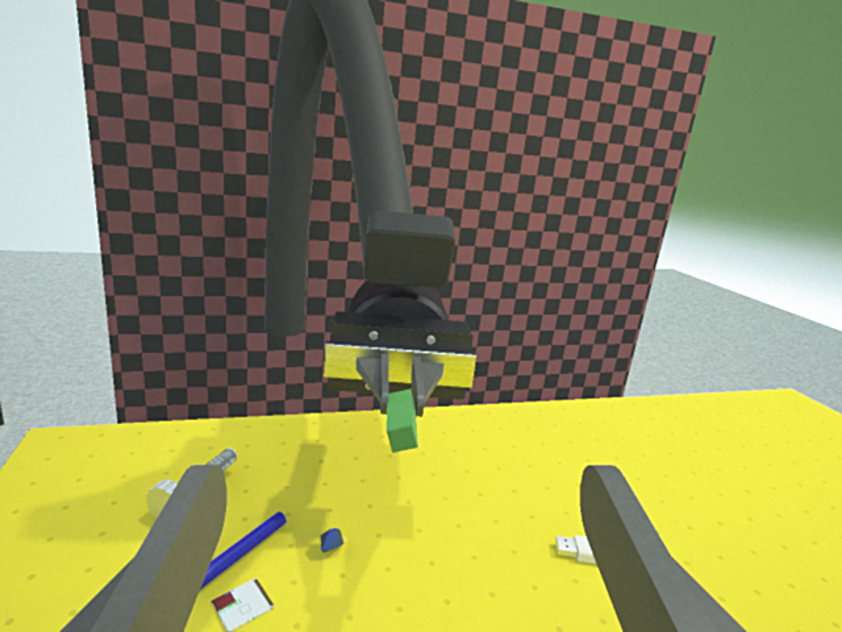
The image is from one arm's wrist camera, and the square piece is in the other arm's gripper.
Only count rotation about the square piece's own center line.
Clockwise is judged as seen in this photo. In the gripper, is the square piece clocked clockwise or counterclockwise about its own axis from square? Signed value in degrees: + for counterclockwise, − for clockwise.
18
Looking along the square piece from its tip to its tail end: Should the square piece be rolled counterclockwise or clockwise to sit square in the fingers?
Clockwise
